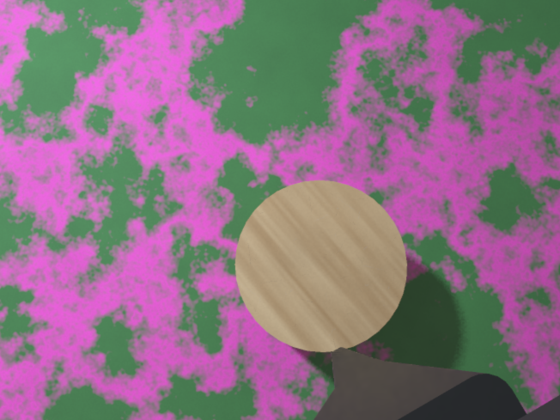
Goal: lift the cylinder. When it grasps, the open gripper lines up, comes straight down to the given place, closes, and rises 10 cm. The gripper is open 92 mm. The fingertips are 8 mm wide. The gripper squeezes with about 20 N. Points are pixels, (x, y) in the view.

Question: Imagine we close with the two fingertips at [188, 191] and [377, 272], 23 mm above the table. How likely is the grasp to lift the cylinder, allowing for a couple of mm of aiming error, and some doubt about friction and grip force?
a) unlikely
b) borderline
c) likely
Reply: a
